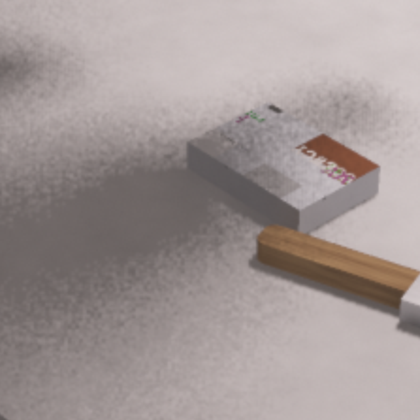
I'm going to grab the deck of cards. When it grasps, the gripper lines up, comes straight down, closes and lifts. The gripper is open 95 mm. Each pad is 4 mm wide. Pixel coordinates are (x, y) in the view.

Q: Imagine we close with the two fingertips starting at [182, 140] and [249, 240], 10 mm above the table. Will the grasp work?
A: No.
